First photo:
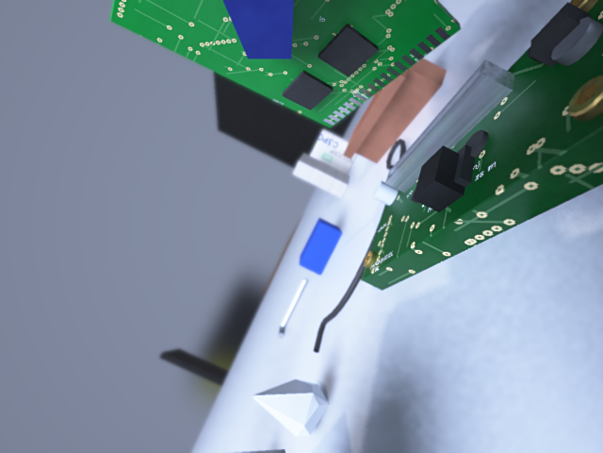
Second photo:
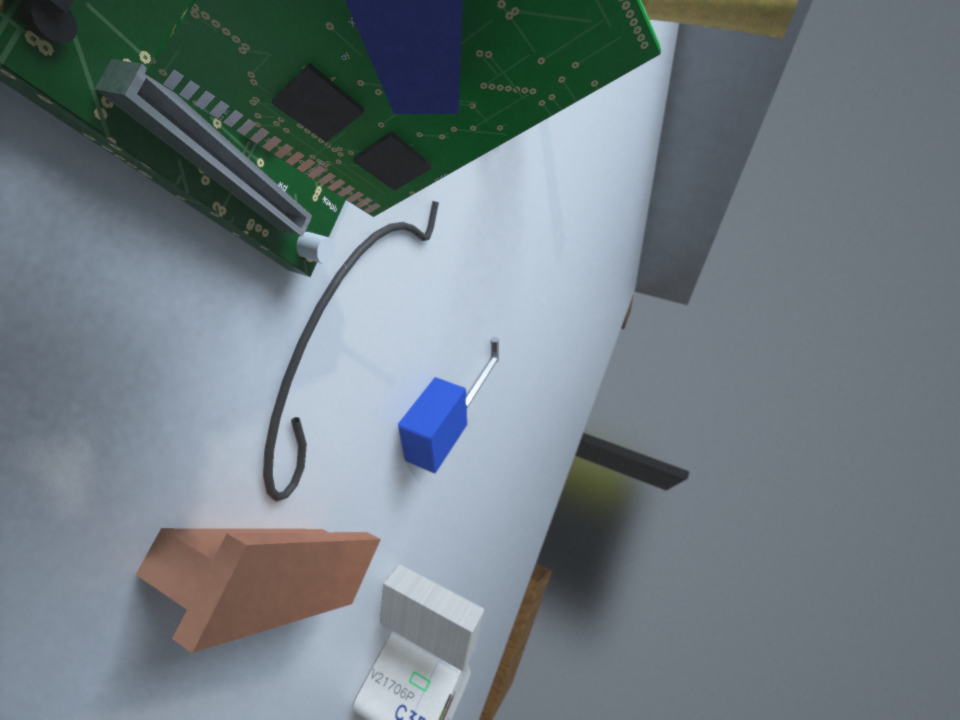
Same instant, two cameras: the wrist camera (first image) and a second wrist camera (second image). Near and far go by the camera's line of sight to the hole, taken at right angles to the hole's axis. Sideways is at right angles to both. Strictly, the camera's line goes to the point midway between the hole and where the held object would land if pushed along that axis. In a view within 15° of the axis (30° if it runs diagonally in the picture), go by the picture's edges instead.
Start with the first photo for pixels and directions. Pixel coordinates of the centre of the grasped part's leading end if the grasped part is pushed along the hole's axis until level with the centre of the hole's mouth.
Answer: (441, 116)

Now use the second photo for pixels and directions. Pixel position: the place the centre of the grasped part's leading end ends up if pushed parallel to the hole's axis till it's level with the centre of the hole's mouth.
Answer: (210, 140)

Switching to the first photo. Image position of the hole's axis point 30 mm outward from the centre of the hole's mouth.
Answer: (323, 81)

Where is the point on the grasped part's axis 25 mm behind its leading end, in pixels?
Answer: (299, 29)

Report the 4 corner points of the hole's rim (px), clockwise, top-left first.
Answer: (480, 67), (478, 75), (387, 178), (390, 171)

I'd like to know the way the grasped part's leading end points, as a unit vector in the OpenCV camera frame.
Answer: [0.80, 0.20, 0.57]

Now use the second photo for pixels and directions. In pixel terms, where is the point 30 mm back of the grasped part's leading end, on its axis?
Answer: (411, 48)

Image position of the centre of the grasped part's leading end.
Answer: (280, 155)

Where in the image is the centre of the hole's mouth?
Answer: (239, 169)

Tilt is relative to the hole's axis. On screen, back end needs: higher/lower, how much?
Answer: Lower, 32°

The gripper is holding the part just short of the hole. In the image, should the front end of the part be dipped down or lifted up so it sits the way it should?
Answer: up

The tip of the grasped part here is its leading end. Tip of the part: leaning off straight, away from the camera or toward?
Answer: Away

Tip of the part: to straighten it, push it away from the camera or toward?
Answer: Toward

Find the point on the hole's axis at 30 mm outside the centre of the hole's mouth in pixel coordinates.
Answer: (371, 200)

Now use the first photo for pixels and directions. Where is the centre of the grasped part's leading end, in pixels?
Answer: (383, 85)

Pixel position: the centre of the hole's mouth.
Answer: (424, 134)

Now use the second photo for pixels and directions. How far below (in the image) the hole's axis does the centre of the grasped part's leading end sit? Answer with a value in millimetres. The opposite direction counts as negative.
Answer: -3.7

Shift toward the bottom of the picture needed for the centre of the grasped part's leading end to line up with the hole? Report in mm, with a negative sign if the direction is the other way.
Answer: 3.7

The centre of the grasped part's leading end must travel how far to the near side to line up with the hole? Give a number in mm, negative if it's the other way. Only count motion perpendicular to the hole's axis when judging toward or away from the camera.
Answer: -6.3

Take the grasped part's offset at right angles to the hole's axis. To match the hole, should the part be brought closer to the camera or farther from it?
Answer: Farther

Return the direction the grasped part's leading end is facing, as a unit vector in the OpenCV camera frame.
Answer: [-0.79, 0.20, 0.57]

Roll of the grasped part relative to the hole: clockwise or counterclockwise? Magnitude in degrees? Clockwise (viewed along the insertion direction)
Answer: 0°
